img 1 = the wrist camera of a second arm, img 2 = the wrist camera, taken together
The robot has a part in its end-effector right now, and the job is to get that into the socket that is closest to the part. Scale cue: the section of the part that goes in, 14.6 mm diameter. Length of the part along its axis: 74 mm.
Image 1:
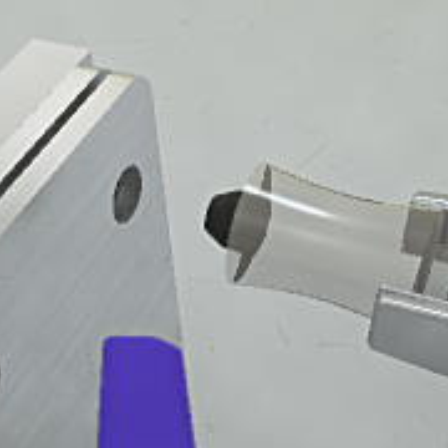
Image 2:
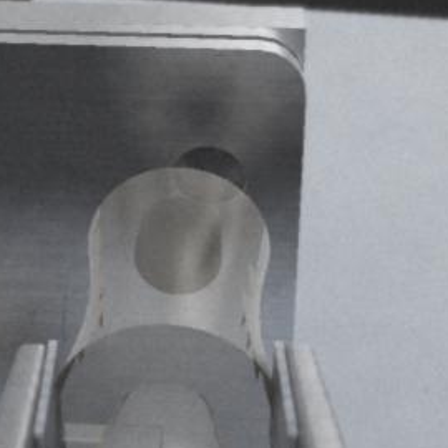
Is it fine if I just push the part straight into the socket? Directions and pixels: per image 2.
No. Swing the part's tail end 3° left and 4° closer to the camera, pivoting on its tip. Shift the part 4 mm right and 4 mm farther from the camera. Then push it straight in.
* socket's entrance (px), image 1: (127, 194)
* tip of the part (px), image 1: (211, 213)
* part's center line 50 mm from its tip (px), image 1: (410, 268)
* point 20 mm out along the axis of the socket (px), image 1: (197, 212)
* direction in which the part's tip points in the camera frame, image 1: [-0.91, -0.30, 0.28]
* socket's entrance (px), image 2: (207, 182)
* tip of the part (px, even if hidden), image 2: (180, 219)
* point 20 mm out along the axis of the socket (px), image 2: (202, 226)
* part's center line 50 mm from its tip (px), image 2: (166, 405)
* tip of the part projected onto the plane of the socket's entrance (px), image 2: (190, 163)
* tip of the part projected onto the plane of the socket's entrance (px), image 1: (119, 190)
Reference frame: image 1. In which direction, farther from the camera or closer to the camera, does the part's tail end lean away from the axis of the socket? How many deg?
farther, 4°
